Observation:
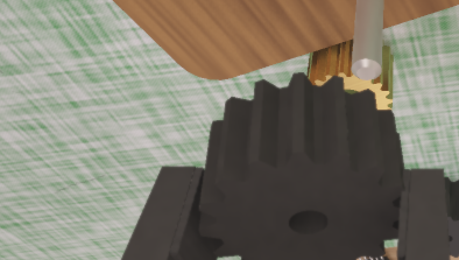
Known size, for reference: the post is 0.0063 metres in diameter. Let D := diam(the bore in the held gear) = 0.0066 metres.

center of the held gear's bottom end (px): [307, 143]
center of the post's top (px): [366, 73]
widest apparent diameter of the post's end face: 19 px
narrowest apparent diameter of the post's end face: 13 px
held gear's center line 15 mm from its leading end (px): [308, 204]
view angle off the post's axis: 46.0°
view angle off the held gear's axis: 45.9°
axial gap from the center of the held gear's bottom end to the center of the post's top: 18.1 mm
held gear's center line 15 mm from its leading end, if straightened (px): [299, 210]
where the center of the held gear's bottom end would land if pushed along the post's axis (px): [316, 74]
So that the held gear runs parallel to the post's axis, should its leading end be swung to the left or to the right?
right
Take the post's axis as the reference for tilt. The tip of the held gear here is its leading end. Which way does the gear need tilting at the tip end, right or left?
Right
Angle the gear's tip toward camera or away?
toward
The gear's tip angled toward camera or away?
away
